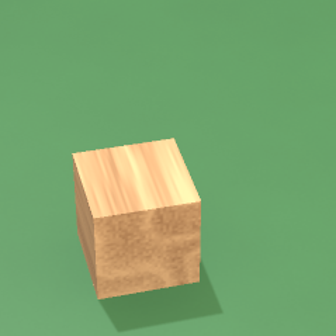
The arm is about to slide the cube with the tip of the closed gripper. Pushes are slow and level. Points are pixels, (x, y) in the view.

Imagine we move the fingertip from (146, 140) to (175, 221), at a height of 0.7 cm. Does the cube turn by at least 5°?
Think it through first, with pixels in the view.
In the view, it goes mostly down.
The center of mass is at (136, 217). Projected to the push's height, it's at (136, 234).
The push's line passes right of the center of mass.
Pushing down, right of the center of mass, turns it clockwise.
Answer: Yes
